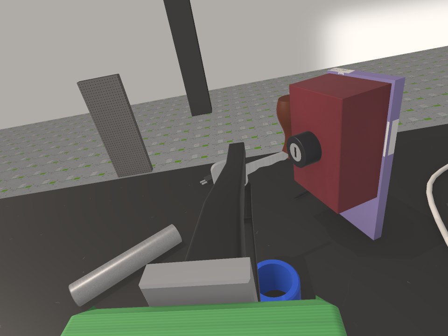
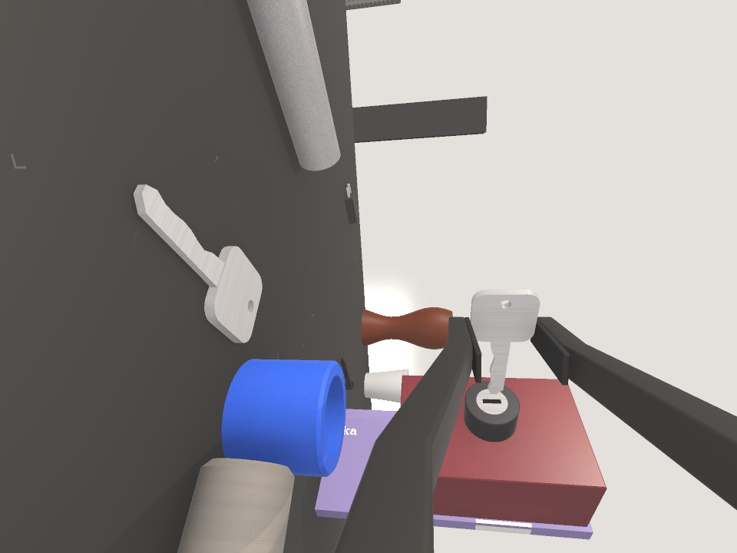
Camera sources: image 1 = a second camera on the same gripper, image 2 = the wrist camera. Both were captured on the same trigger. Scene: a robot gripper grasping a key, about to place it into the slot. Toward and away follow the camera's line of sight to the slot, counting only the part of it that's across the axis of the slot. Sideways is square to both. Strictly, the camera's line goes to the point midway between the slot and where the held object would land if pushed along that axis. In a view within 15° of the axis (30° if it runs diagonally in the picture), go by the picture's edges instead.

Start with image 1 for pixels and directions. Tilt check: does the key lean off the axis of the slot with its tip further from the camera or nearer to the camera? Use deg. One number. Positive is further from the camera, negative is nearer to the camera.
0
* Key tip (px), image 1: (287, 155)
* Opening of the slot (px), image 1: (295, 152)
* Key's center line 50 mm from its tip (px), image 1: (222, 177)
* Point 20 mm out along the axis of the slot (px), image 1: (271, 161)
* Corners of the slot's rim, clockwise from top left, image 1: (294, 146), (296, 147), (296, 157), (294, 156)
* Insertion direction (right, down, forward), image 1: [0.92, -0.32, 0.23]
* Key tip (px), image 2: (493, 392)
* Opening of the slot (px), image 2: (491, 401)
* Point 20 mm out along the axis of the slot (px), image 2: (495, 372)
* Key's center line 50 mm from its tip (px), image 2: (504, 306)
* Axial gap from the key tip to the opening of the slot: 6.7 mm
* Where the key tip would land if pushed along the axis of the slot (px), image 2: (491, 401)
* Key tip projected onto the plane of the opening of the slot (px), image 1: (295, 152)
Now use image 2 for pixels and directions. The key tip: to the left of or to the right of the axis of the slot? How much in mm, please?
0.0 mm
